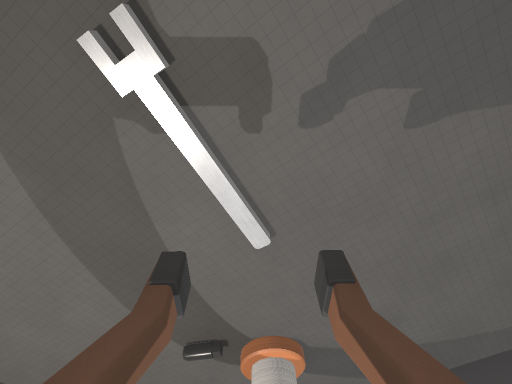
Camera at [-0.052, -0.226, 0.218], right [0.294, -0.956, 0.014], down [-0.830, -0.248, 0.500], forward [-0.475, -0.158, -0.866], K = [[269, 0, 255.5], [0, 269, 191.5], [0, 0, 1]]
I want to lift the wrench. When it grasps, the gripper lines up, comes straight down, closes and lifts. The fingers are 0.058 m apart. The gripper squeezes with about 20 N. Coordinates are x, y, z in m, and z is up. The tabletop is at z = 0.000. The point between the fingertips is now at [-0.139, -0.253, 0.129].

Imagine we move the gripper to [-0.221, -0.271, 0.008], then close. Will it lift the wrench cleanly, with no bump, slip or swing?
No

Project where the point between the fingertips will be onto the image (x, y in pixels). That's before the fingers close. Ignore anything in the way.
[246, 238]

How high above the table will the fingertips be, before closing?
0.008 m
